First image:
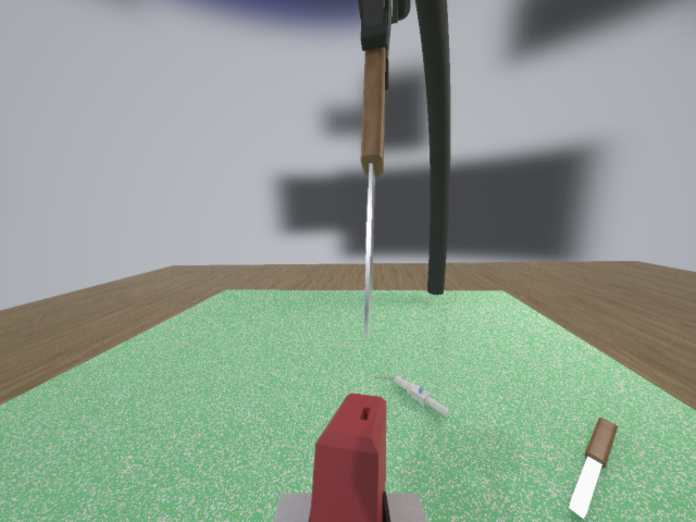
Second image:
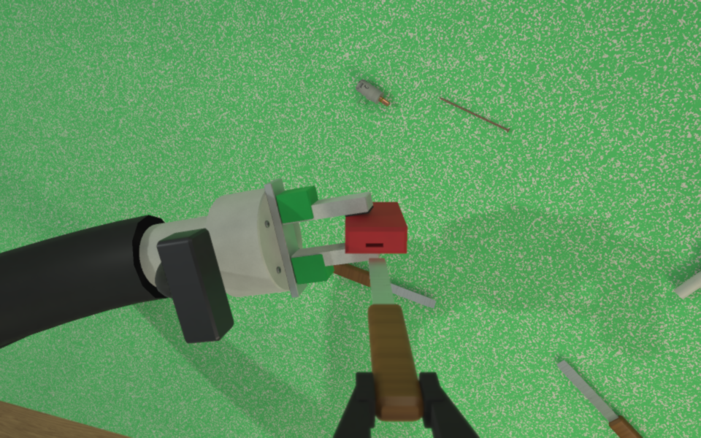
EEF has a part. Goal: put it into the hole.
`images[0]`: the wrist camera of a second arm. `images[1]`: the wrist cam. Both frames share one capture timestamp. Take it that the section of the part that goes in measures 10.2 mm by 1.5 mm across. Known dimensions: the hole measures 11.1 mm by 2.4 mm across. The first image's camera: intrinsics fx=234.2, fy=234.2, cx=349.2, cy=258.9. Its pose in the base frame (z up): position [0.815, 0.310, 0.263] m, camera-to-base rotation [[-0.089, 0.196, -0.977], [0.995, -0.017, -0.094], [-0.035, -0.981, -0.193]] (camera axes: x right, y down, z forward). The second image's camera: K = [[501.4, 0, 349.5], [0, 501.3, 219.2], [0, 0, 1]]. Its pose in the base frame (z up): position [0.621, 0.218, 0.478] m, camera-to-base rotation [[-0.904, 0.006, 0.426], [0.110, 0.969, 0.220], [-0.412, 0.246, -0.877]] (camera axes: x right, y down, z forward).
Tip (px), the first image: (367, 337)
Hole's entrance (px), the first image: (365, 412)
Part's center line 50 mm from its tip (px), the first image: (371, 214)
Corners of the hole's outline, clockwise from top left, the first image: (364, 406), (370, 407), (366, 419), (359, 418)
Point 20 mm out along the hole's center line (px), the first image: (366, 352)
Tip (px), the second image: (376, 258)
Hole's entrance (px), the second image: (374, 245)
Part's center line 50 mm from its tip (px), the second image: (381, 292)
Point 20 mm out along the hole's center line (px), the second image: (376, 255)
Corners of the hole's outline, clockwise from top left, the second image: (365, 243), (383, 243), (383, 247), (365, 247)
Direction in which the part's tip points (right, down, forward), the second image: [0.00, -0.26, 0.96]
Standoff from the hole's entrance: 25.2 mm
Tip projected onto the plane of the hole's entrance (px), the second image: (374, 245)
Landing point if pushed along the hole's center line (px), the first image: (365, 412)

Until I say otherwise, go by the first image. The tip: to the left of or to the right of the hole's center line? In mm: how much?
0.0 mm

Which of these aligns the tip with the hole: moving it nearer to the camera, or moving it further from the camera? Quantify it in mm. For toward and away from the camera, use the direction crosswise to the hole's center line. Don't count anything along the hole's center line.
0.0 mm

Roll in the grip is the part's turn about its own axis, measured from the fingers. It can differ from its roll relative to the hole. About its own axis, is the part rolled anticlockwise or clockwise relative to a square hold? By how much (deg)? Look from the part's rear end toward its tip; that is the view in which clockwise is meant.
0°
